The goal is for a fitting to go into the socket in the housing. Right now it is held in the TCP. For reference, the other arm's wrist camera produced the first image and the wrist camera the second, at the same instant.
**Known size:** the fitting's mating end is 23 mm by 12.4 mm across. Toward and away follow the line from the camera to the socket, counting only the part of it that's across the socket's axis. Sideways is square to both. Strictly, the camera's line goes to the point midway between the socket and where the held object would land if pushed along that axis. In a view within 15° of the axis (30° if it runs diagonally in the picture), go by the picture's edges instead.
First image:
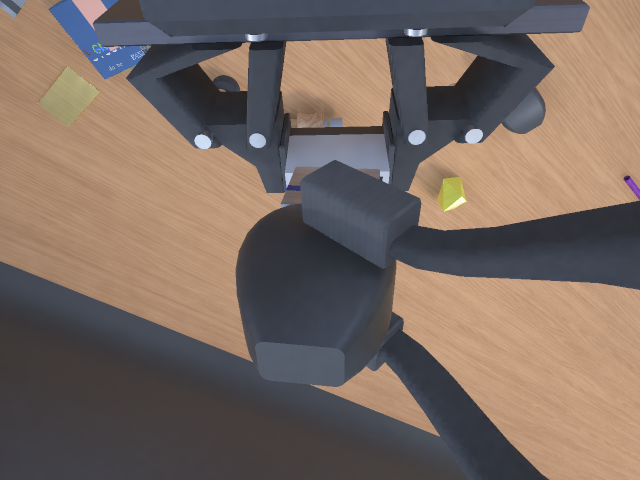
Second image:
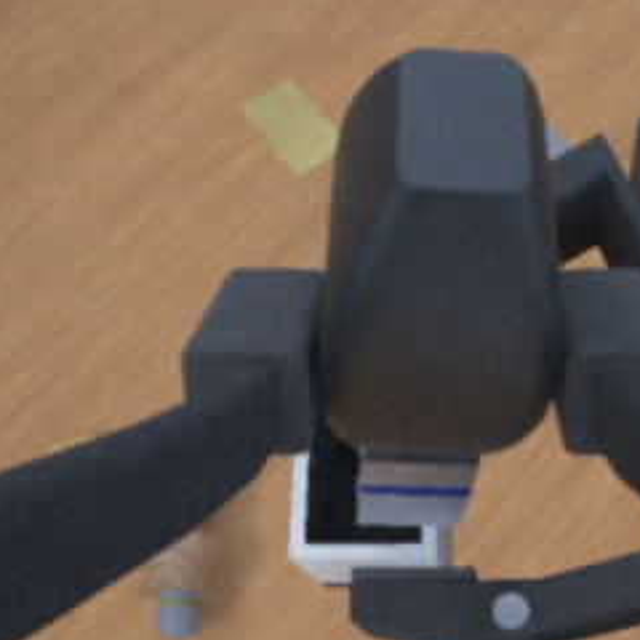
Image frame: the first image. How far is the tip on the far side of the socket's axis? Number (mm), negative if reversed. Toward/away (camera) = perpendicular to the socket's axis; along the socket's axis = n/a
-6.1
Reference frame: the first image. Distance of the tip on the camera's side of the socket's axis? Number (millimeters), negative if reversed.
6.1
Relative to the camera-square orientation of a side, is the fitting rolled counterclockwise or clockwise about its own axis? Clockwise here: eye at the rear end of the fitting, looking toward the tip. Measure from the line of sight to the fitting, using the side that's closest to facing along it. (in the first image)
counterclockwise
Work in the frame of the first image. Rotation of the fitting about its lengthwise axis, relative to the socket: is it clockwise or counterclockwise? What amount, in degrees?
0°
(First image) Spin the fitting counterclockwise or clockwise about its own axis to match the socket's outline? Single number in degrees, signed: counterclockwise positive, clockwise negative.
0
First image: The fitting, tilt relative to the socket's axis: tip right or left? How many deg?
6° right
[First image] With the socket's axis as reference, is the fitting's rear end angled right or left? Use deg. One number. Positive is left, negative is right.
6
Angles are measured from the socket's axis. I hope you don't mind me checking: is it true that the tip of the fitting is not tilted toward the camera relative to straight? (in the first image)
Yes
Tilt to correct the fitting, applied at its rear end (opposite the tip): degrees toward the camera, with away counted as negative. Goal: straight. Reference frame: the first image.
-11°
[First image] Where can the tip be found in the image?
[337, 186]
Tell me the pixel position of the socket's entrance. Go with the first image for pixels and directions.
[337, 197]
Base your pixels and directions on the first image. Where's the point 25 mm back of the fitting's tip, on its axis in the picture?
[327, 237]
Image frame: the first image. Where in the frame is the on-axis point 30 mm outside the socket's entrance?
[338, 277]
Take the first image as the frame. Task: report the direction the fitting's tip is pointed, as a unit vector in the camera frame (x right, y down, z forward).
[0.13, -0.58, 0.81]
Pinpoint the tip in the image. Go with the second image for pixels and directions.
[408, 444]
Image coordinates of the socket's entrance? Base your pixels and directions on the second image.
[364, 449]
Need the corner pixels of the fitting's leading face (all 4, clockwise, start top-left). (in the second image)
[365, 367], [453, 371], [455, 525], [360, 522]
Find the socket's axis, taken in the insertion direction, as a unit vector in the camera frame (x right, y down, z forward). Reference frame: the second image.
[0.10, 0.56, 0.82]
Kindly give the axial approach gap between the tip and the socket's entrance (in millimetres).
2.4
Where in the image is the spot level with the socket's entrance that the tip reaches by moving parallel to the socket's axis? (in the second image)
[411, 449]
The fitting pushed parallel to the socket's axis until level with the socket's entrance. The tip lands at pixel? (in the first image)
[337, 181]
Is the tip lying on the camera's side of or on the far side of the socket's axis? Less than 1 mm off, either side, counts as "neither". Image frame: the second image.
camera's side
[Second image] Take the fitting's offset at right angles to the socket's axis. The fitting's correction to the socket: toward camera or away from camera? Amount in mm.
Away from camera, 2.8 mm.
